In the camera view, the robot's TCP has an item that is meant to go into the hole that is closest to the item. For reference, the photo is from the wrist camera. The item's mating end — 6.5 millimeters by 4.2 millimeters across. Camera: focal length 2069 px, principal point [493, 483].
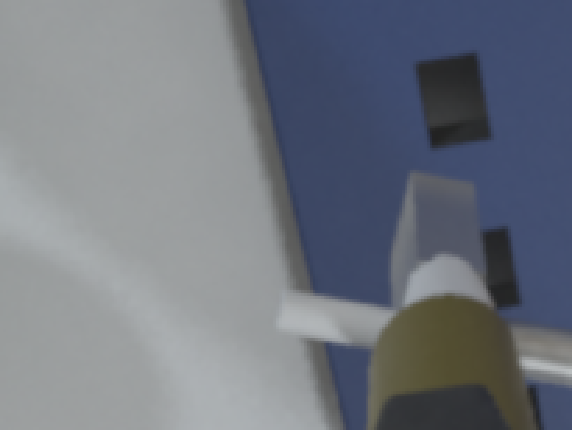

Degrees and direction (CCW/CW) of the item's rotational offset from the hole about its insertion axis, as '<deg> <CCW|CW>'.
23.1 CW

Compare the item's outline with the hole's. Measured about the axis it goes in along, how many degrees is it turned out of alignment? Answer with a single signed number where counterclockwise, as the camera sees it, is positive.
-23.1 degrees

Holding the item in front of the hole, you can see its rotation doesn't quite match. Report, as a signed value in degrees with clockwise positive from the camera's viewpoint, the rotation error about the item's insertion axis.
+23.1 degrees

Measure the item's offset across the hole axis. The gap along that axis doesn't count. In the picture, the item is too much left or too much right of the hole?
Too much left

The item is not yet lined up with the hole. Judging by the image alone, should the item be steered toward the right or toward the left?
Toward the right

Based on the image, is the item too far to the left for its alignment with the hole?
Yes
